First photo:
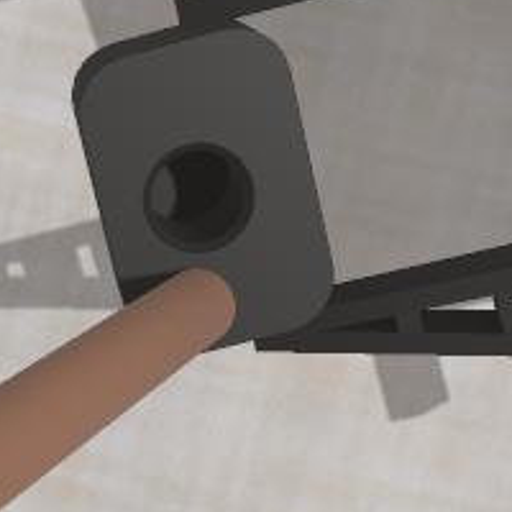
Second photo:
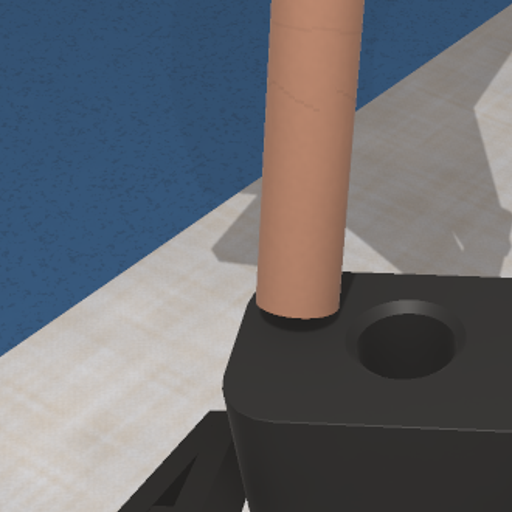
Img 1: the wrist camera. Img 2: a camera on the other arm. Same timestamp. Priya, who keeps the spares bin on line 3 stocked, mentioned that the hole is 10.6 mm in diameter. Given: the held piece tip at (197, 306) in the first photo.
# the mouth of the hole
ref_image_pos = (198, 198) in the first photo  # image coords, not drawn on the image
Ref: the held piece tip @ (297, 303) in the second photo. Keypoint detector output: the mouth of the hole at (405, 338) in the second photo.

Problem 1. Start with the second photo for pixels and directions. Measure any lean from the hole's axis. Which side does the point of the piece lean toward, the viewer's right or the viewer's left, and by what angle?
The viewer's left, 11°
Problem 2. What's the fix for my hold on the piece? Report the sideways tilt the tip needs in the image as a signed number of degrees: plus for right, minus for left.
11°
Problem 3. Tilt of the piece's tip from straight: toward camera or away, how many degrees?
Toward, 18°
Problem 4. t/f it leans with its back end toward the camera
false
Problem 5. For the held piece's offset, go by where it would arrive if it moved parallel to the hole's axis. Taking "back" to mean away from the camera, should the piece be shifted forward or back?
forward
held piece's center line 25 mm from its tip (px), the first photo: (136, 349)
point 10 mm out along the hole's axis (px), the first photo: (208, 213)
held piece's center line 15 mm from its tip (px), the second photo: (307, 163)
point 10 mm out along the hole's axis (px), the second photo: (400, 261)
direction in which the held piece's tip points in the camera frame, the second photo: [-0.13, 0.90, 0.41]
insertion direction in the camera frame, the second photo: [0.00, 0.72, 0.69]
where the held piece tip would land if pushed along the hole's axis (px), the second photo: (299, 315)
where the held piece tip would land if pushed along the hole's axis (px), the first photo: (196, 303)
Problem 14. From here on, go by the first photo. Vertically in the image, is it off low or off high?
Low
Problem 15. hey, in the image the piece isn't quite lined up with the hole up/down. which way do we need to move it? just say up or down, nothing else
up
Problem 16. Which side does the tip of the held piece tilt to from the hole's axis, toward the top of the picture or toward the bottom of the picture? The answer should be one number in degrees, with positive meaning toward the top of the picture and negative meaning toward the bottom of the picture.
-1
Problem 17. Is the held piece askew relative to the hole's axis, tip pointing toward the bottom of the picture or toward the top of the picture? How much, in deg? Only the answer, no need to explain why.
1° down
